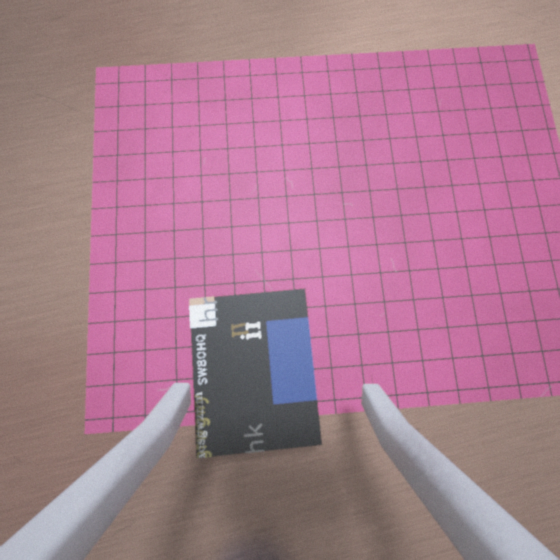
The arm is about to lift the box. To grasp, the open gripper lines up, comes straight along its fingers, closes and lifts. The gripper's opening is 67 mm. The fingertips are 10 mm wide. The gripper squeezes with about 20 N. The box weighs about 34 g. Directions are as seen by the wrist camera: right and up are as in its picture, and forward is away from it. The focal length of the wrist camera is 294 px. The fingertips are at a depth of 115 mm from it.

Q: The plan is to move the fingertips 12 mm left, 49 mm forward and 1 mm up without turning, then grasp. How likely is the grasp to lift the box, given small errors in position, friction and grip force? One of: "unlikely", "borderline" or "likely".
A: likely
